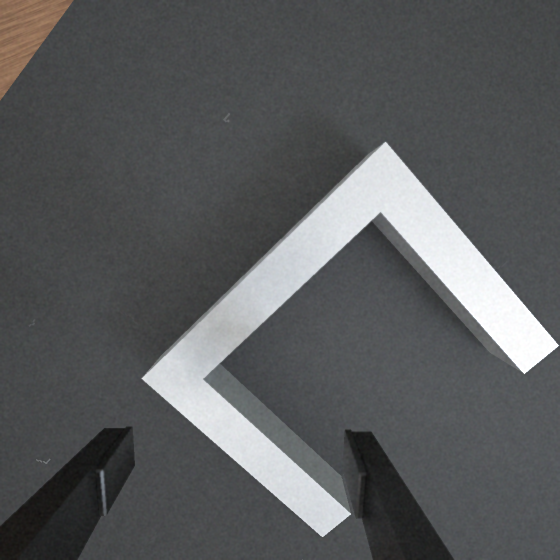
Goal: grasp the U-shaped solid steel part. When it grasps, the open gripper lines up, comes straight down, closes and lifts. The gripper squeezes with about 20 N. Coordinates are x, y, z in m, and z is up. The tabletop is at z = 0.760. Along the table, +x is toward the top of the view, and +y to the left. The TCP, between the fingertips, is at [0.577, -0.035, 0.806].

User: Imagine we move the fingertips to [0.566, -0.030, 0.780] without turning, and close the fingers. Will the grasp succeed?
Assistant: No.
